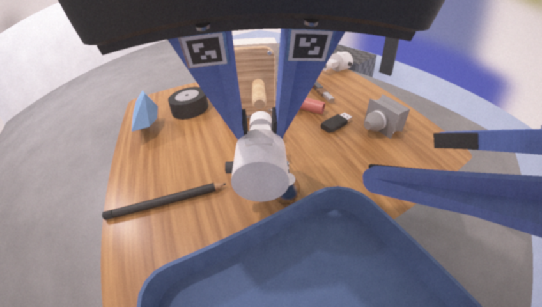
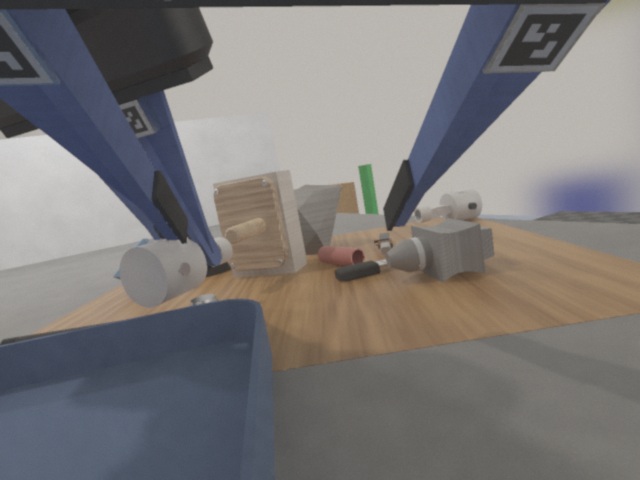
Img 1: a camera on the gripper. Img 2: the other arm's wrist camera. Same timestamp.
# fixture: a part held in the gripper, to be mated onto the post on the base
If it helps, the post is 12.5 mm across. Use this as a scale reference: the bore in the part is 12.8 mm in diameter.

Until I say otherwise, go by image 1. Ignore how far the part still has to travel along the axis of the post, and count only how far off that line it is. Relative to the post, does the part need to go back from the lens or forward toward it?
Forward toward the lens, 6.6 mm.

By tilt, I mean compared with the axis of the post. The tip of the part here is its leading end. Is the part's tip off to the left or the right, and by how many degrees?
The right, 3°

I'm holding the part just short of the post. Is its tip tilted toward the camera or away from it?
Away from the camera.

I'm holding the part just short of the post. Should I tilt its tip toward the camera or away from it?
Toward the camera.

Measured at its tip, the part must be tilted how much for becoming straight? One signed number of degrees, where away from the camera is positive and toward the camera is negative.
-2°
